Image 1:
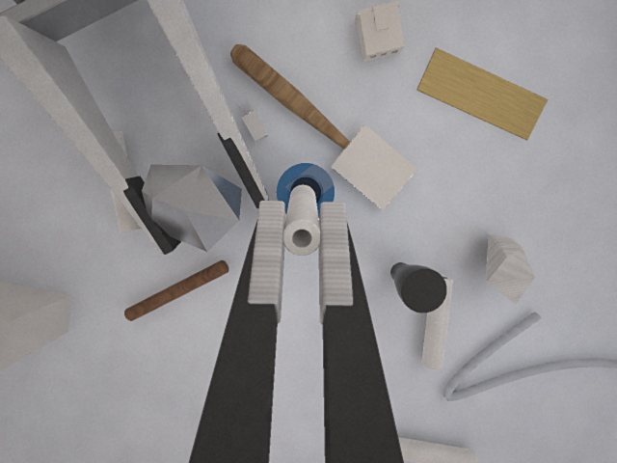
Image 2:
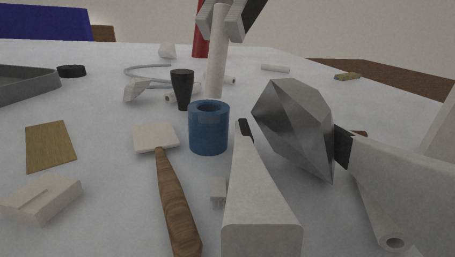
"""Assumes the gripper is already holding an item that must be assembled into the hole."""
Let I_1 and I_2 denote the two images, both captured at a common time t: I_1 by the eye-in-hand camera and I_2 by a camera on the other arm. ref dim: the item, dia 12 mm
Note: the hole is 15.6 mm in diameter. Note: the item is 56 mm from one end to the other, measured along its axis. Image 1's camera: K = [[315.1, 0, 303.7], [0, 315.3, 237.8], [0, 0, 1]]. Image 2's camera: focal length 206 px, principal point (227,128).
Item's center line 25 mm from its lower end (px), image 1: (302,211)
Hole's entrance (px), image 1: (305,192)
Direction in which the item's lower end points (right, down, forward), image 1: [0.00, -0.35, 0.94]
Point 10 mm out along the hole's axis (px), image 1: (305,192)
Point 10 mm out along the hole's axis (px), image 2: (209,92)
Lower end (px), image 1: (302,197)

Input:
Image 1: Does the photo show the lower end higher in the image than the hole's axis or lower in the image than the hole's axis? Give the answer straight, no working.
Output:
Lower

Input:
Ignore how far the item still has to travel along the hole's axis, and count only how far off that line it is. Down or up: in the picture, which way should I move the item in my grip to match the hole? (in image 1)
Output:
up
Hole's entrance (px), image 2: (208,106)
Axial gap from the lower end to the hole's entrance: 6 mm
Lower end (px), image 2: (212,97)

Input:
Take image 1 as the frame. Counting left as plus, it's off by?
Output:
1 mm

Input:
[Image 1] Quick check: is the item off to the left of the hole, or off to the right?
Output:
It's off to the left.

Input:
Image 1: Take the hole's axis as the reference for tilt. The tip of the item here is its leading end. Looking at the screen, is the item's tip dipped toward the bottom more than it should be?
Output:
No
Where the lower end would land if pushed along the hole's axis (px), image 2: (212,105)
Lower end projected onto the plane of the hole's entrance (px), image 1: (302,197)

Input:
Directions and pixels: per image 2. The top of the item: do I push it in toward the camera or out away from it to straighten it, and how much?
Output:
In toward the camera, 11 degrees

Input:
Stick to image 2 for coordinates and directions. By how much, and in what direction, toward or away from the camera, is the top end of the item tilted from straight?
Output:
11° away from the camera
